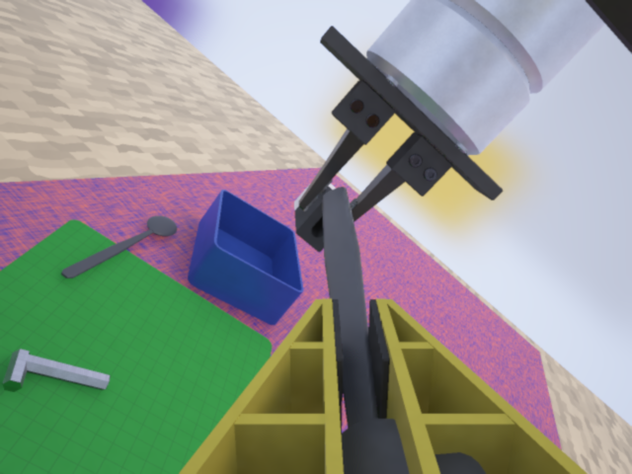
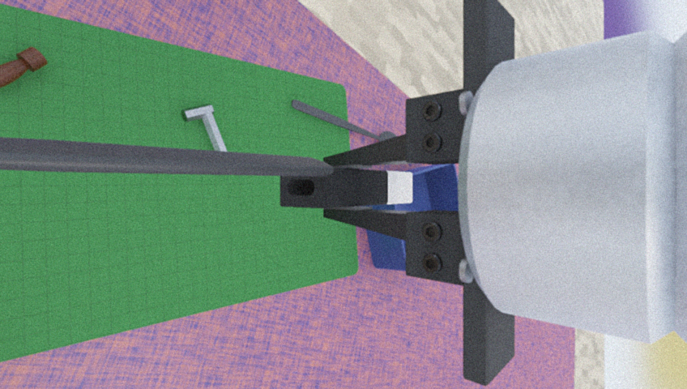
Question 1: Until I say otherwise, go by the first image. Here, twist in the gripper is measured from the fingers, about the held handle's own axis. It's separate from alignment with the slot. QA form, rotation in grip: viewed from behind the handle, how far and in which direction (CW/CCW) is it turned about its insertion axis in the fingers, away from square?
24° CCW

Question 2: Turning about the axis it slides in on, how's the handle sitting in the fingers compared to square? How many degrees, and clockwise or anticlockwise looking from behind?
24 degrees anticlockwise

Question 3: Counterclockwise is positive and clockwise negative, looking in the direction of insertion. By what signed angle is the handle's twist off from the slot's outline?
-24°

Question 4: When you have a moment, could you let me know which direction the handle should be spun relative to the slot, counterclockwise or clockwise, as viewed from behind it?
Counterclockwise

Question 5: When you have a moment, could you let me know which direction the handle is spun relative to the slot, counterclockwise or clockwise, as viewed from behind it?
Clockwise

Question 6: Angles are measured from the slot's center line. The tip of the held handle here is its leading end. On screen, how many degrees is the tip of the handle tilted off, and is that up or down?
4°, up

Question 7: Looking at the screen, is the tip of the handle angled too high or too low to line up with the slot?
Too high

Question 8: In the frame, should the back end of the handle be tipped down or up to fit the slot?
up

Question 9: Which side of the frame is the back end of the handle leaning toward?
Left

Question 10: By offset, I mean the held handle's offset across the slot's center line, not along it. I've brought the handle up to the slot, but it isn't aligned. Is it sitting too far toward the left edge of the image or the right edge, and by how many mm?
The right edge, 3.8 mm

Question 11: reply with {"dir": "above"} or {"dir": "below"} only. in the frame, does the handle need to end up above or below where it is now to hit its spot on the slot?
{"dir": "below"}

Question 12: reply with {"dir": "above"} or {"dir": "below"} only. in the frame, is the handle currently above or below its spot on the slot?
{"dir": "above"}
